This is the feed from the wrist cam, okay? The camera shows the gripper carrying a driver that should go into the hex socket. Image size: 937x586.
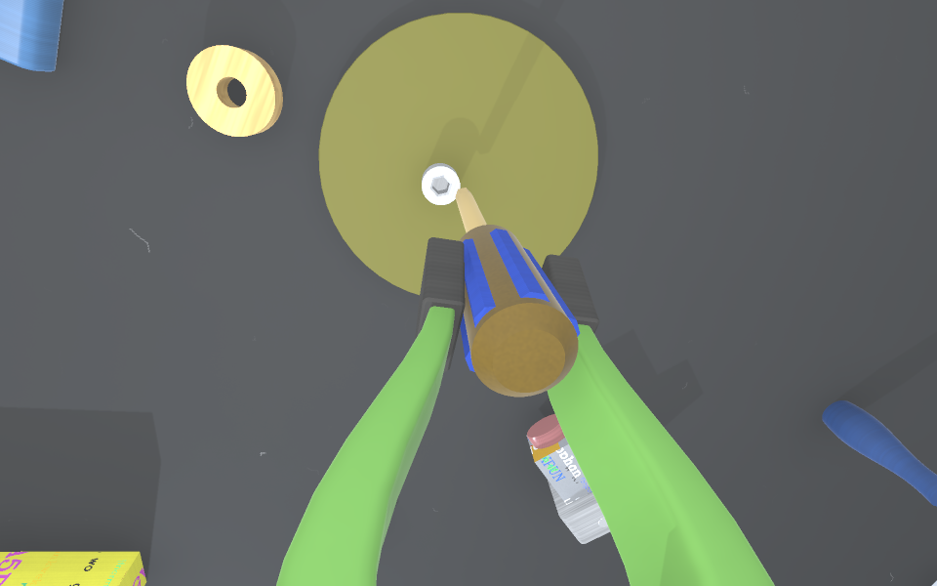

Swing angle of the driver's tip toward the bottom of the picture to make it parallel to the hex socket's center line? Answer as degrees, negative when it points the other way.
0
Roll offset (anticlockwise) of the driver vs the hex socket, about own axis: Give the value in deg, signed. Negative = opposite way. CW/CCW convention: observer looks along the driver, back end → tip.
-1
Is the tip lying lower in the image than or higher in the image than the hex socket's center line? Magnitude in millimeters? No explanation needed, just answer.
lower, 3.8 mm
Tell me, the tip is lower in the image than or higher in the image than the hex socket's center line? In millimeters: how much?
lower, 3.8 mm
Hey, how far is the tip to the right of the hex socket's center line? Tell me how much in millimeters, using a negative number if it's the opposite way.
8.9
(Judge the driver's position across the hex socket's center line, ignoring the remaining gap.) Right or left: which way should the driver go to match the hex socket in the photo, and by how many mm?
Left, 8.9 mm
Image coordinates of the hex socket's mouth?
(441, 186)
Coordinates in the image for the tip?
(463, 195)
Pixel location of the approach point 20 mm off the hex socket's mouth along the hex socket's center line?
(443, 196)
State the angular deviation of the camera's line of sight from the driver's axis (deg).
12°
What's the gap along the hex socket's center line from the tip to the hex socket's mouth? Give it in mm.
Unclear from nearly end-on: probably 0 to 9 mm. A side view would help.
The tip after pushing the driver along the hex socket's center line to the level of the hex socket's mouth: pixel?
(463, 195)
